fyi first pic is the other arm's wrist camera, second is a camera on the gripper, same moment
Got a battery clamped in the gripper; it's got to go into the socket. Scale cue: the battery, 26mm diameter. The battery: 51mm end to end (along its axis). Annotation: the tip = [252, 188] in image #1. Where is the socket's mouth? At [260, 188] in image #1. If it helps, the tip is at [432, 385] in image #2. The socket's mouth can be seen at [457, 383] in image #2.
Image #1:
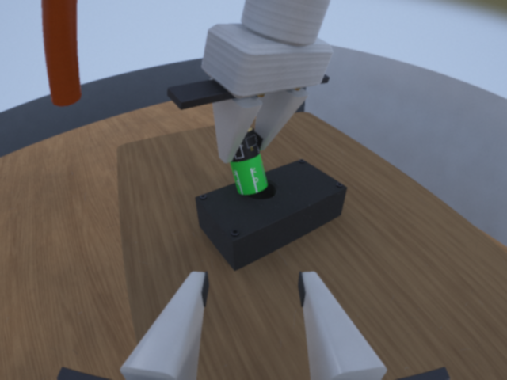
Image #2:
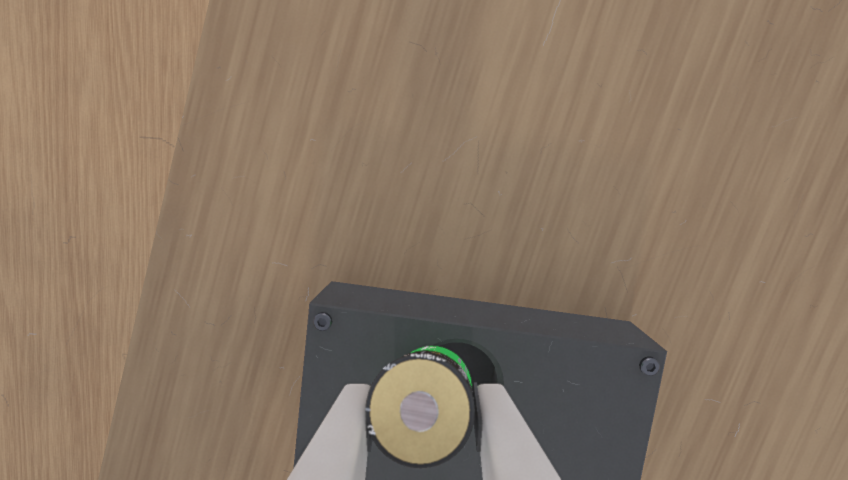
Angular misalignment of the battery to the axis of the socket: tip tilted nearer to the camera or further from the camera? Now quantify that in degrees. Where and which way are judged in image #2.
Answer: Further, 18°

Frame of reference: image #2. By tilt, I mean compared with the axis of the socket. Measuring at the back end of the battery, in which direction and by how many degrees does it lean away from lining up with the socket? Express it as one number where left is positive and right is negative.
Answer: +2°

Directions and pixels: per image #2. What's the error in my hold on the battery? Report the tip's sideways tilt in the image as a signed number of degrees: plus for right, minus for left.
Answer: 2°

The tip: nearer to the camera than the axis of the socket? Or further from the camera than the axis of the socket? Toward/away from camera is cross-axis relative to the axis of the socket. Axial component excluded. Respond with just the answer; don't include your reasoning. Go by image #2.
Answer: Nearer

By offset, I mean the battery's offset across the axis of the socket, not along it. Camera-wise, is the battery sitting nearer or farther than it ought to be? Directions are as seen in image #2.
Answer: nearer

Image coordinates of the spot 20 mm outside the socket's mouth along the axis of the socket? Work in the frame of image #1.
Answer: [260, 169]

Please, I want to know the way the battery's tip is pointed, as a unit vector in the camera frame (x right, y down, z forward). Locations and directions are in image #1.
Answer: [0.23, 0.90, 0.38]

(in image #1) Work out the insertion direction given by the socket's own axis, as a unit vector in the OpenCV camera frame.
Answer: [0.00, 0.82, 0.57]

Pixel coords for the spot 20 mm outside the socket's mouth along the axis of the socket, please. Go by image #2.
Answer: [458, 411]

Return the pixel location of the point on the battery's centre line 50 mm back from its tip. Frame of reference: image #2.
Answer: [419, 410]

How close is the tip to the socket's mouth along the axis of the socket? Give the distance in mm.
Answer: 3.9 mm

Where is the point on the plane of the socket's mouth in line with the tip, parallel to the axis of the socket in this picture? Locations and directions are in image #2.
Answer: [432, 380]

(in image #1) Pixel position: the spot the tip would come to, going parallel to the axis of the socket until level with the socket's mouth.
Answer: [252, 191]
